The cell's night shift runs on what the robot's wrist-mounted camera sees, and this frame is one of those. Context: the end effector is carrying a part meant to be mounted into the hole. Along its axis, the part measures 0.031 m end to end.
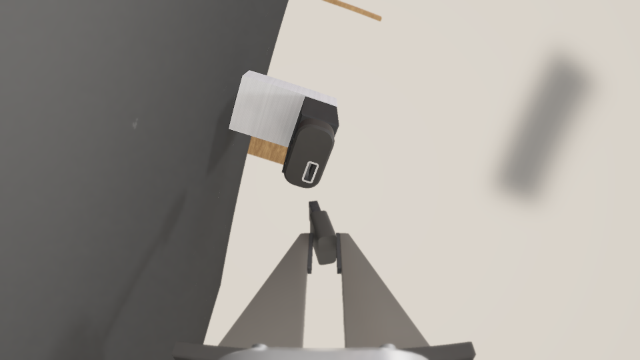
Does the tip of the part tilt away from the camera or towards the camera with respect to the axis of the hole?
towards

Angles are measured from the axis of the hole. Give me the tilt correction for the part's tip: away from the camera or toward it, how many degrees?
Away from the camera, 4°
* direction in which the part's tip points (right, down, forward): [-0.23, -0.53, 0.82]

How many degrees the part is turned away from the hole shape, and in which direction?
20° counterclockwise

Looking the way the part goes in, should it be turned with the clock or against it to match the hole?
With it

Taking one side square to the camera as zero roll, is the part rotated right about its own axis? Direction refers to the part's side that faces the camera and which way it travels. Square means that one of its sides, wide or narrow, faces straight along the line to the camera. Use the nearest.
yes
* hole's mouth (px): (310, 172)
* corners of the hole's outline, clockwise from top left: (309, 162), (317, 165), (310, 181), (303, 179)
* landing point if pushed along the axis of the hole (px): (315, 172)
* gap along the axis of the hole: 43 mm
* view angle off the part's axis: 39°
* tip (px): (313, 210)
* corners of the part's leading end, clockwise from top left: (308, 201), (317, 200), (317, 218), (309, 219)
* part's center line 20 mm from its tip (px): (322, 235)
